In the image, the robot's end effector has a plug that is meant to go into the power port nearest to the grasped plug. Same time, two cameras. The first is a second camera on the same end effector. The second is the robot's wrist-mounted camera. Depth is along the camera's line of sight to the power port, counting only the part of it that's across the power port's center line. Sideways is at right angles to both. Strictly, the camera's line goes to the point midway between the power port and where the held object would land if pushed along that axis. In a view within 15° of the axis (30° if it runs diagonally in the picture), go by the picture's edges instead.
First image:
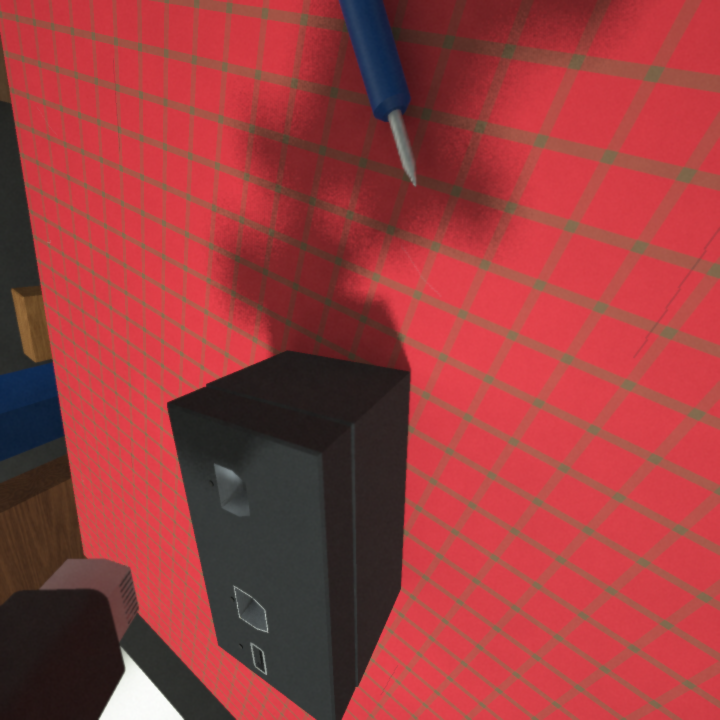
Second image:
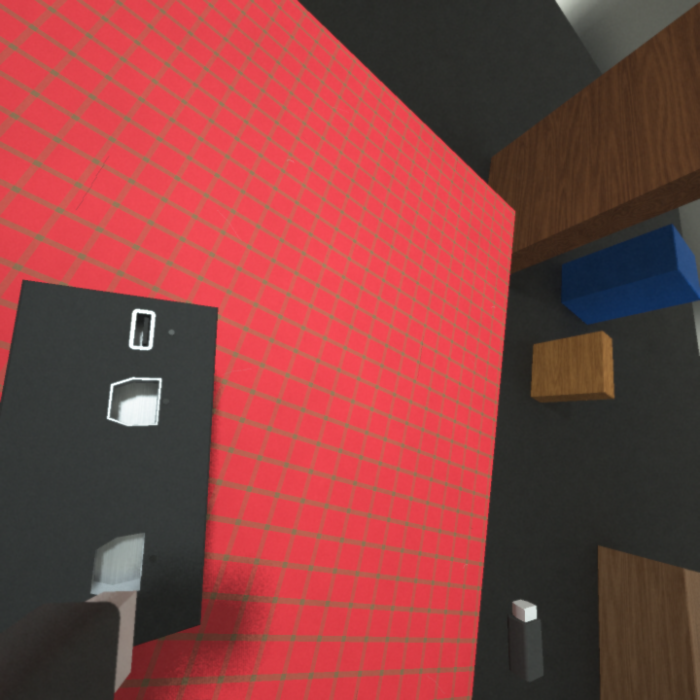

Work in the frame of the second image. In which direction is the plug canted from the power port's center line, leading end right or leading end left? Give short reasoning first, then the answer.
Leading end at (106, 630)
10 mm back along its center line: (70, 667)
If it were straight, that would be at (102, 657)
The difference has a component of 34.0 px left
At about 6.8 px/mm, that's 34.0 / 6.8 = 5.0 mm
Its tail end leans asin(5.0 / 10) = 30° that way, so its leading end points right
Final answer: Right
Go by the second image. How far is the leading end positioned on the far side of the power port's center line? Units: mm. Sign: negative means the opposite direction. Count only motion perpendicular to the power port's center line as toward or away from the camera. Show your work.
The second image: leading end at (106, 630), power port at (118, 566)
The first image: leading end at (106, 588), power port at (232, 492)
Let g be the gap along the axis, d the offset away from the second image's camera, and s the offset to the right in the second image
s ≈ -0.7 mm
In the second image it looks 12.1 mm out along the axis: 0.31 g + 0.95 d + 0.01 s = 12.1
In the first image it looks 29.6 mm out along the axis: 0.88 g - 0.34 d + 0.33 s = 29.6
Solving: g = 34.5 mm, d = 1.5 mm
Final answer: +1.5
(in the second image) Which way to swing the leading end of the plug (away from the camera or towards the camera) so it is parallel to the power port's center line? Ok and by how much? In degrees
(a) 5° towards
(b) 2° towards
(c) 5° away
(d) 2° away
c
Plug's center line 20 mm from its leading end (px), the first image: (18, 705)
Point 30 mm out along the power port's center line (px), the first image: (128, 574)
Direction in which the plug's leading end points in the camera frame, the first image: [-0.03, -0.27, 0.96]
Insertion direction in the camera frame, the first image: [0.47, -0.29, 0.83]
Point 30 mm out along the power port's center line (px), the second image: (112, 612)
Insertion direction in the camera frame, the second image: [-0.53, 0.18, 0.83]
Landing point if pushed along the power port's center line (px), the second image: (115, 572)
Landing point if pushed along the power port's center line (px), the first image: (233, 489)
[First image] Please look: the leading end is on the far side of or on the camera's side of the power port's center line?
Camera's side
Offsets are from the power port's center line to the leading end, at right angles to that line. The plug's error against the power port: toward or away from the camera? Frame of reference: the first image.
Toward
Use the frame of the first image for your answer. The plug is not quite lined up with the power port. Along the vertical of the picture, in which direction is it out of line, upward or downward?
Upward
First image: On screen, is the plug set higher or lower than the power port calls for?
higher
